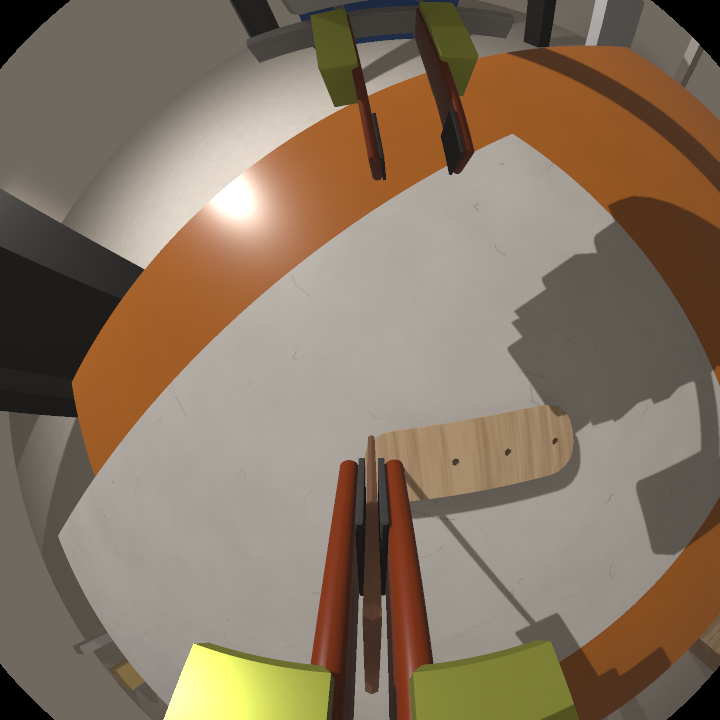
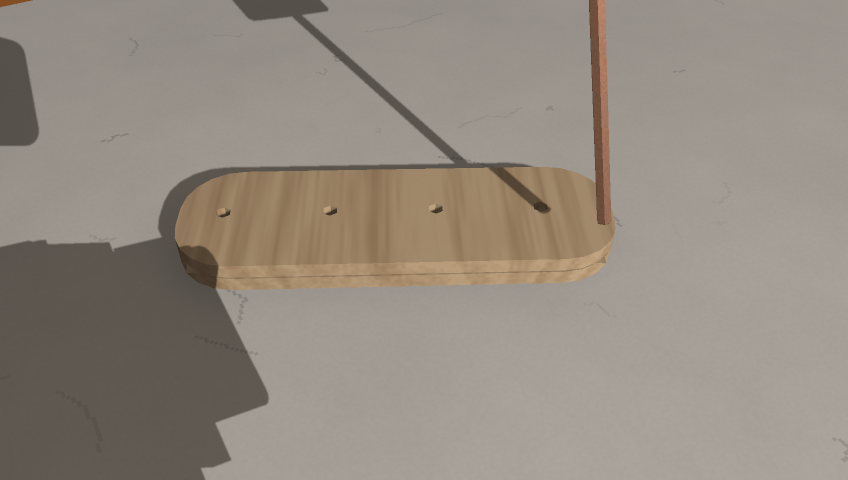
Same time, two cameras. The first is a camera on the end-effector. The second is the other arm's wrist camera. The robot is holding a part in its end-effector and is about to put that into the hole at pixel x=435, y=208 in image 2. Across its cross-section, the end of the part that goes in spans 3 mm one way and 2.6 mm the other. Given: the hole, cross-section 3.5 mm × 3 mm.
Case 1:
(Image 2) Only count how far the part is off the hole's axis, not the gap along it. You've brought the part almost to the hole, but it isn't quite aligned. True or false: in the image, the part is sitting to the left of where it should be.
False

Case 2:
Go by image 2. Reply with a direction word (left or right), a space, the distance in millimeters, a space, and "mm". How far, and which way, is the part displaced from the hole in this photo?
right 34.8 mm

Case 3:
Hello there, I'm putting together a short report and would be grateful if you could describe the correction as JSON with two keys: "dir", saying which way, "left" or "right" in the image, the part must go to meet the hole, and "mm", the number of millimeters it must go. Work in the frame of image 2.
{"dir": "left", "mm": 34.8}

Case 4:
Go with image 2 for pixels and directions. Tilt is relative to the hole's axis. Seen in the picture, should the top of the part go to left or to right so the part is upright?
right

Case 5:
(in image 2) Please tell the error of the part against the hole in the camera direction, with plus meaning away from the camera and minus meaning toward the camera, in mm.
-8.8 mm

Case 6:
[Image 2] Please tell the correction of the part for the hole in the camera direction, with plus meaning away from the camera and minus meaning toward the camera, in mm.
+8.8 mm

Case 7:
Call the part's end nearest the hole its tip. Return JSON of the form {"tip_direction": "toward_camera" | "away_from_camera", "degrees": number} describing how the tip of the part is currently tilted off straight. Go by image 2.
{"tip_direction": "toward_camera", "degrees": 13}

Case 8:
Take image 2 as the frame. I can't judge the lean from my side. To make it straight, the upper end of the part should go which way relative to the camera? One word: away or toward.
toward
